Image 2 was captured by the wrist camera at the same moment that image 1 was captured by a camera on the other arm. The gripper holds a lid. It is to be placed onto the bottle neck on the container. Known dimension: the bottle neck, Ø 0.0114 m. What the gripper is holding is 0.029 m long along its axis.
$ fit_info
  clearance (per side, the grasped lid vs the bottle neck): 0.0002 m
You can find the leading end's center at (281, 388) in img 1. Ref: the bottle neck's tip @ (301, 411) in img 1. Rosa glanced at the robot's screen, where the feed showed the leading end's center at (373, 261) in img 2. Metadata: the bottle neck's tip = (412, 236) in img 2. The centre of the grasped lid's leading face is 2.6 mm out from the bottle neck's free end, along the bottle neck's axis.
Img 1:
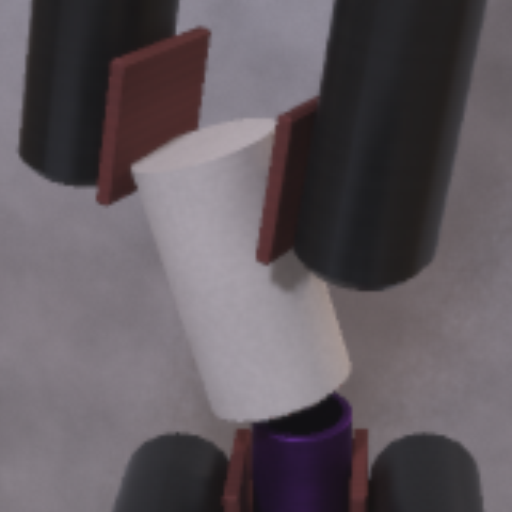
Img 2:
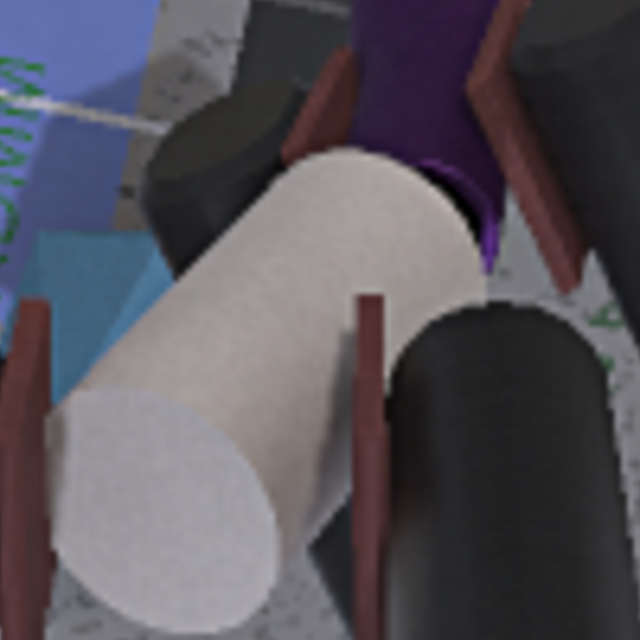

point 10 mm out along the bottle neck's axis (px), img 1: (301, 333)
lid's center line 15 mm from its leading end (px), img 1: (242, 266)
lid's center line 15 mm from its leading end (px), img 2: (266, 381)
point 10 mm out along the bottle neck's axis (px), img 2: (395, 321)
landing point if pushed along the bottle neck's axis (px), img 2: (378, 240)
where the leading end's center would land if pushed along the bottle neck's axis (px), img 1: (282, 408)
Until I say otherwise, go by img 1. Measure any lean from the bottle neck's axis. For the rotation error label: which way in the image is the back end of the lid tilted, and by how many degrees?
Left, 16°
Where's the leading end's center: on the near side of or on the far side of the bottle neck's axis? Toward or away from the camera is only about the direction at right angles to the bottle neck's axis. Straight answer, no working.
far side
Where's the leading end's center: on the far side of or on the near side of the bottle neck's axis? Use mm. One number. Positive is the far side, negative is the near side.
+0.7
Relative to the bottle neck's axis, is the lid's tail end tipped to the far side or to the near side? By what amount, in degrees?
9 degrees to the far side
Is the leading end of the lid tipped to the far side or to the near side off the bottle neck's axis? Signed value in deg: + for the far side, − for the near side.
-9
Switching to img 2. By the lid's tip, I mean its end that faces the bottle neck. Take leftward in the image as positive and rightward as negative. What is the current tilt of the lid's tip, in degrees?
-18°
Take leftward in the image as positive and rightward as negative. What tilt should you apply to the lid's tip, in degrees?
18°
